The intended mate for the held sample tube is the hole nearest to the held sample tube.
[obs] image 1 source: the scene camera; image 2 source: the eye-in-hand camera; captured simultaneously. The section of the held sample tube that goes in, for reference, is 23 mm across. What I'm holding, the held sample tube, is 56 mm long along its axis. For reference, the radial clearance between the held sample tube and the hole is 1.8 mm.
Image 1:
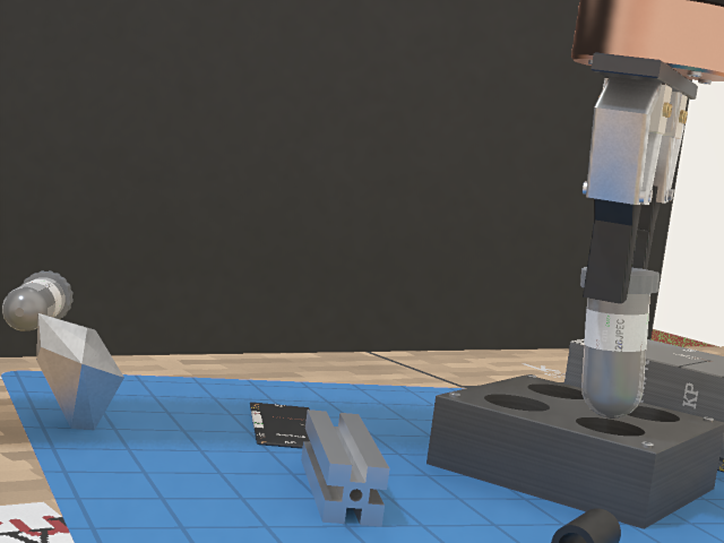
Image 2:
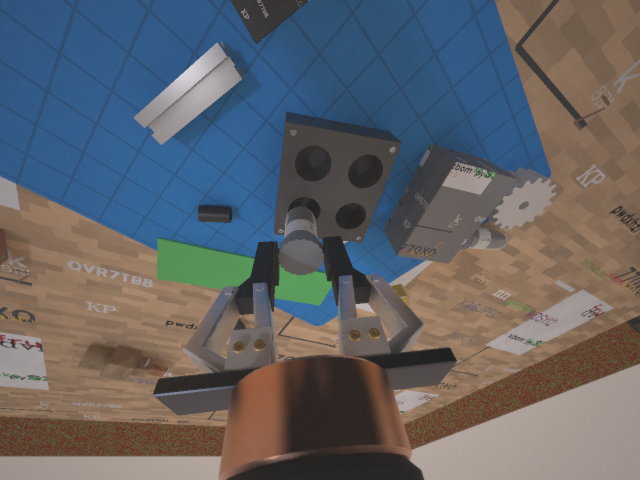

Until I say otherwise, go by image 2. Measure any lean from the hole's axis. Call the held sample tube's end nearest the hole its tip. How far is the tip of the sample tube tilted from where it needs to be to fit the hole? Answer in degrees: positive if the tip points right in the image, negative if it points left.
+2°
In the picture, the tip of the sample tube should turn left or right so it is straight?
left
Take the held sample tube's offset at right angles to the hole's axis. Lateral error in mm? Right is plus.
-3.5 mm
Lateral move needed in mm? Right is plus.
3.5 mm
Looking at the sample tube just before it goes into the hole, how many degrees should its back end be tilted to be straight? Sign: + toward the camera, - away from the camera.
-4°
